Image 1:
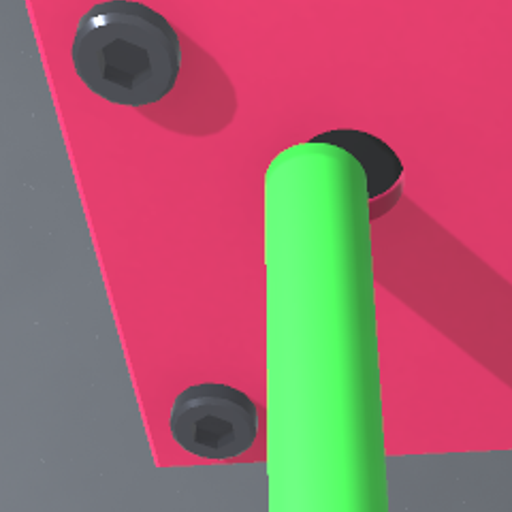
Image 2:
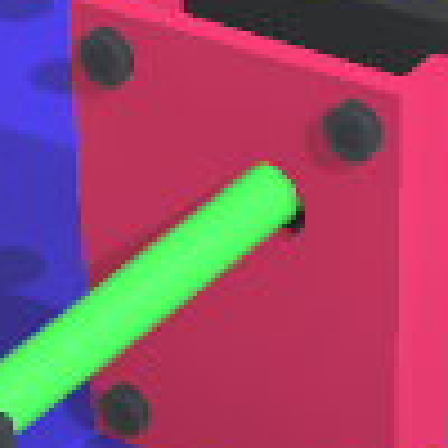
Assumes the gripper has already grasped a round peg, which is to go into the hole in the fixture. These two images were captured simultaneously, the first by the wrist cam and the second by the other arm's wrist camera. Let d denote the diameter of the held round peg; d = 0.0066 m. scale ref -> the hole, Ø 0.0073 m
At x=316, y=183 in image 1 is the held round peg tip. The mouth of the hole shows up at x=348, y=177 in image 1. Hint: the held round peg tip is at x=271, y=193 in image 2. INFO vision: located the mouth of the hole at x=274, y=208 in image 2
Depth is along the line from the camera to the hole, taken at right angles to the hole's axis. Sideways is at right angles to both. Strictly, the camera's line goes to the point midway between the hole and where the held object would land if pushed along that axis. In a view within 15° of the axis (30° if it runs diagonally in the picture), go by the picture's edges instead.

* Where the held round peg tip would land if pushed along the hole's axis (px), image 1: x=316, y=179
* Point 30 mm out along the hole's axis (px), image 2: x=111, y=343
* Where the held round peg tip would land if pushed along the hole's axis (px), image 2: x=274, y=191
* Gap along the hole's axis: 0.5 mm

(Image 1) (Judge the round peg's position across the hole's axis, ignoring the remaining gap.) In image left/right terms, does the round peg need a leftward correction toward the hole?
No

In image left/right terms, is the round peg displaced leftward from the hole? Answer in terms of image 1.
Yes
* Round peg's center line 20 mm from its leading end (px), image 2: x=152, y=286
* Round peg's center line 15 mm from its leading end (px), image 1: x=322, y=344
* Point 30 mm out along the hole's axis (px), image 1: x=331, y=502

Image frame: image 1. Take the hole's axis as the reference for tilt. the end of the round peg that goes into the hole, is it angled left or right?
left

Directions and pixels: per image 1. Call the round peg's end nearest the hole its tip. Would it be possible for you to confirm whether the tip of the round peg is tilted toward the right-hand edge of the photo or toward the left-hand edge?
It is tilted toward the left-hand edge.

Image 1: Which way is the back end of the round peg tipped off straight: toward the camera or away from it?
The back end is tipped away from the camera.

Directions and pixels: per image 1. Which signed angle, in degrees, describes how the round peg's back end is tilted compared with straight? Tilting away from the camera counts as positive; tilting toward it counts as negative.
+4°
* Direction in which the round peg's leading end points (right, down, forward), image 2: [0.61, -0.58, 0.54]

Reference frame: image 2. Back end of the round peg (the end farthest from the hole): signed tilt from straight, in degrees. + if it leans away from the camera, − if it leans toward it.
6°
